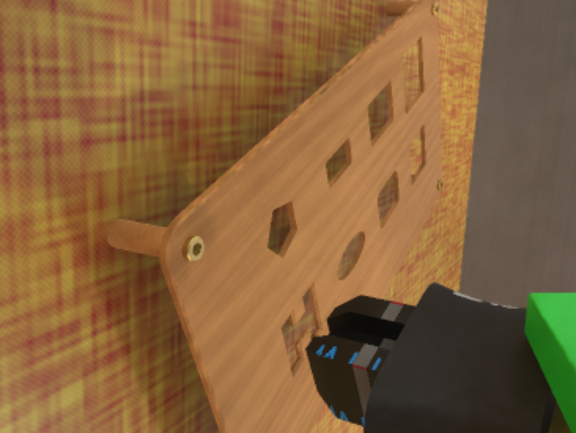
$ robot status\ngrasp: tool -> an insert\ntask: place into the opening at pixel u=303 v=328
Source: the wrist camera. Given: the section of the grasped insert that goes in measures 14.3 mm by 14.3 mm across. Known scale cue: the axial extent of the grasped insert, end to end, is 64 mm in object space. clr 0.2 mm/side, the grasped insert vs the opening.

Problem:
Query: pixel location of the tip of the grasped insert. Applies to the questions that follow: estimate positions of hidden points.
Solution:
[326, 349]

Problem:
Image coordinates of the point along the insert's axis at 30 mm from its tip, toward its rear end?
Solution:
[503, 396]

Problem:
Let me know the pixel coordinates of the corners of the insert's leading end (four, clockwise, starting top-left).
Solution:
[334, 307], [344, 349], [317, 391], [305, 348]

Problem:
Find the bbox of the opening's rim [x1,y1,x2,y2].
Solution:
[284, 286, 320, 372]

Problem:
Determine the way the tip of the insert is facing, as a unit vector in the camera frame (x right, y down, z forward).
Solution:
[-0.88, -0.11, 0.47]

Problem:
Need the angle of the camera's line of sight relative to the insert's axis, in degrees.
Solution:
63°

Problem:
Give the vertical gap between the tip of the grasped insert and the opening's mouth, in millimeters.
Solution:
20.1 mm

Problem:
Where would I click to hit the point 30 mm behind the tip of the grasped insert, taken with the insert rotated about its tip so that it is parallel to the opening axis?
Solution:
[505, 396]

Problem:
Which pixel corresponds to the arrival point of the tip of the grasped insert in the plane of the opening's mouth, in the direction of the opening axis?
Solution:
[227, 323]

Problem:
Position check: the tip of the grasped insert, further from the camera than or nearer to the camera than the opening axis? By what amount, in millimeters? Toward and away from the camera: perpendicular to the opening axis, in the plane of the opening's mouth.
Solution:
nearer, 32.3 mm

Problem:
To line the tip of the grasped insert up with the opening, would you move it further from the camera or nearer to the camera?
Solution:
further

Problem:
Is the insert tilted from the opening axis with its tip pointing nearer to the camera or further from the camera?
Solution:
further

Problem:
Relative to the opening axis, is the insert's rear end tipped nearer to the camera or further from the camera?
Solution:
nearer

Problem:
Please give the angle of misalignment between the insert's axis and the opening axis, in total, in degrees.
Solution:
5°
